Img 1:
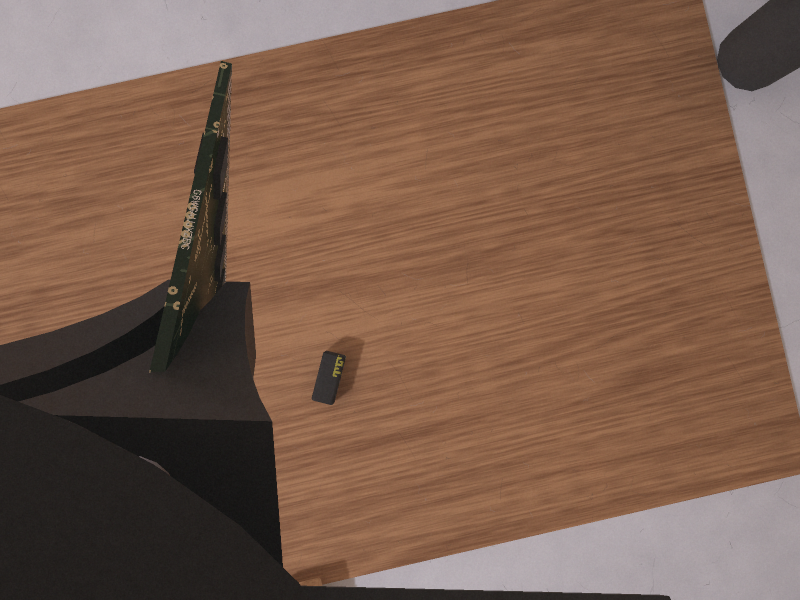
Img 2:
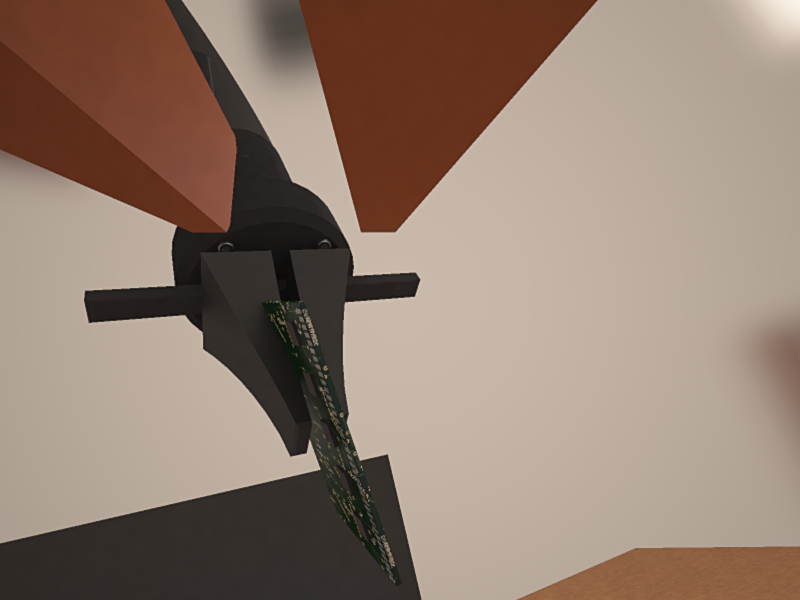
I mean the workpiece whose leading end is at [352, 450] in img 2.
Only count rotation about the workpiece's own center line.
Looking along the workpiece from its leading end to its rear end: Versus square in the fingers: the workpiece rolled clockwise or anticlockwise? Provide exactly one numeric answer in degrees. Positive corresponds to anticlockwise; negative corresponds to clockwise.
15.1
